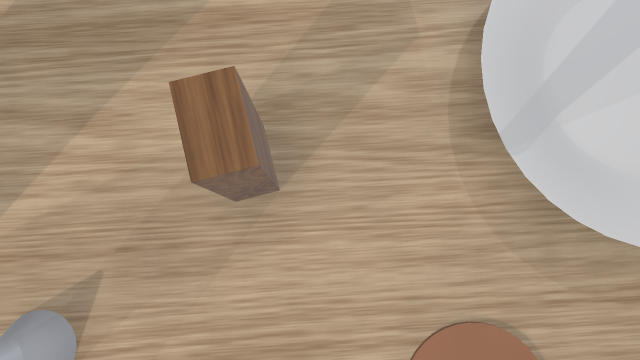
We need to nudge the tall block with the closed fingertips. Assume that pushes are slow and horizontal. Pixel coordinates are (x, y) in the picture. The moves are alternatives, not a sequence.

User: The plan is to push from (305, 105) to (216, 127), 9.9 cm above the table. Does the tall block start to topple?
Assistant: Yes

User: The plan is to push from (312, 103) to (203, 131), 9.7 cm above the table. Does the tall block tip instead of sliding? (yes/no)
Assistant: yes
